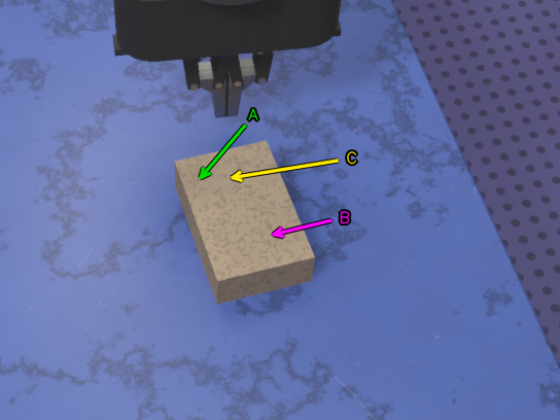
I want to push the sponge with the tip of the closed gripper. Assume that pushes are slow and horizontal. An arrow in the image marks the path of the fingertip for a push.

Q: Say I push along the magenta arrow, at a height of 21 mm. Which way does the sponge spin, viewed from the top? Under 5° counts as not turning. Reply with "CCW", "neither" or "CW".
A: CW
